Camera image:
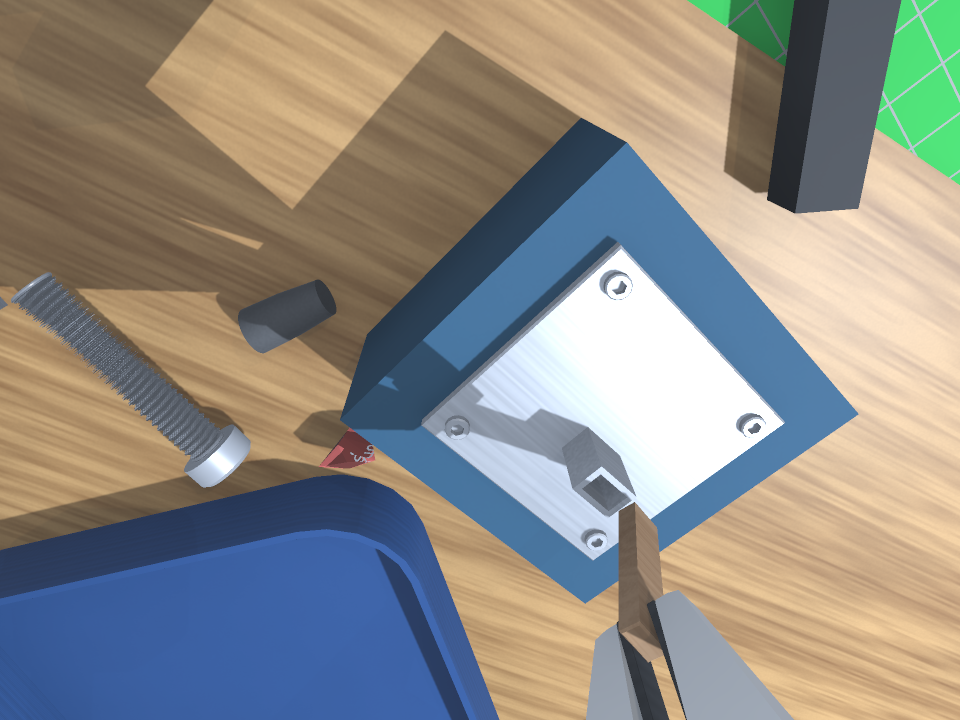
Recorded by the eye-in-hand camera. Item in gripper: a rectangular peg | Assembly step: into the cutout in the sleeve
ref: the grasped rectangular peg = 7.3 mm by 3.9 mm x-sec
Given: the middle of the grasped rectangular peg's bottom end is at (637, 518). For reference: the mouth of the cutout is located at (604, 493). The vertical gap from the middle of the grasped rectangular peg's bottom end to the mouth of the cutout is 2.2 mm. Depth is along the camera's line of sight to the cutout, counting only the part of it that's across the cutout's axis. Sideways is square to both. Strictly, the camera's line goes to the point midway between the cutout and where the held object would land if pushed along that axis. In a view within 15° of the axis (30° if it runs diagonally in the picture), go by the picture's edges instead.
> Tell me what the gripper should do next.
Swing the rectangular peg's tail end 11° to the right and 9° away from the viewer, pivoting on its tip. Turn it 3° anticlockwise, as seen from its tail end. Move the rectangular peg 4.5 mm to the left and 6.9 mm toward the viewer. Then slide it straight in.
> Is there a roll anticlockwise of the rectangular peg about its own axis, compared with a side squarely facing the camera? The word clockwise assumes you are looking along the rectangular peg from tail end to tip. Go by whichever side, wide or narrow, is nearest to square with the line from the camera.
yes
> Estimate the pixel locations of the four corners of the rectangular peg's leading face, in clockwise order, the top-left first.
(618, 509), (634, 500), (657, 526), (640, 535)
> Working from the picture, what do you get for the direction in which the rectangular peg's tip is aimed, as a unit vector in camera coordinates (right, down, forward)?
[0.21, -0.37, 0.91]
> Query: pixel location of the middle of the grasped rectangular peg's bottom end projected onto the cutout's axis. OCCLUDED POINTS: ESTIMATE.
(607, 500)
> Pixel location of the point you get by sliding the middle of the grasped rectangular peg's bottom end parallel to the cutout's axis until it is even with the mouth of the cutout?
(635, 511)
